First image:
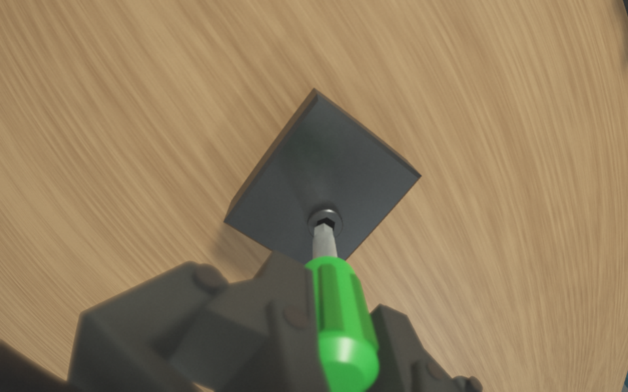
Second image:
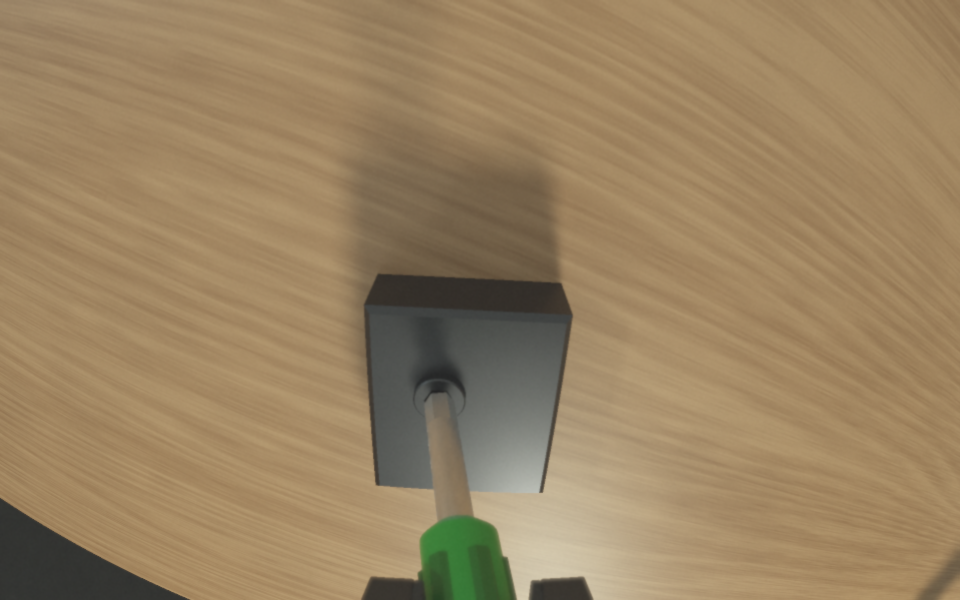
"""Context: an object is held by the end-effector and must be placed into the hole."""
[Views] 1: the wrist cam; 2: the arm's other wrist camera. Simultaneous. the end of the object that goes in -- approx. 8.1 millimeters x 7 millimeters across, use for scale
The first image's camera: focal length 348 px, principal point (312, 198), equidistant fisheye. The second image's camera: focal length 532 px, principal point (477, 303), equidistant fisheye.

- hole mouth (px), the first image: (325, 226)
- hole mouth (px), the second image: (439, 401)
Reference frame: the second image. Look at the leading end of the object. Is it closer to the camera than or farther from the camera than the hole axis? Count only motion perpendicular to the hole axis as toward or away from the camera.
closer
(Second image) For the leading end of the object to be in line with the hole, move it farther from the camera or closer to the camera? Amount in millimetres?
farther, 1.9 mm
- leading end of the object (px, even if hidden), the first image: (322, 232)
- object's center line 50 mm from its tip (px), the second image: (462, 563)
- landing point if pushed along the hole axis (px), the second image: (439, 396)
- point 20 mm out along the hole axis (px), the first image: (330, 253)
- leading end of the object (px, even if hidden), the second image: (439, 401)
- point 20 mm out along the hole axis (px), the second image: (434, 449)
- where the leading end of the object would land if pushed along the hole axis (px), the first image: (322, 229)
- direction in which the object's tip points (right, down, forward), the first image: [0.00, -0.23, 0.97]
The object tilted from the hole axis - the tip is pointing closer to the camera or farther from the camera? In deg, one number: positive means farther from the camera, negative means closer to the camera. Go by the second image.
-6
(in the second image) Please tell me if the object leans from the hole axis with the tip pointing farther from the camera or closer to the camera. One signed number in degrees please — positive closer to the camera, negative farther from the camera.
6
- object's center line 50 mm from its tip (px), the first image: (328, 293)
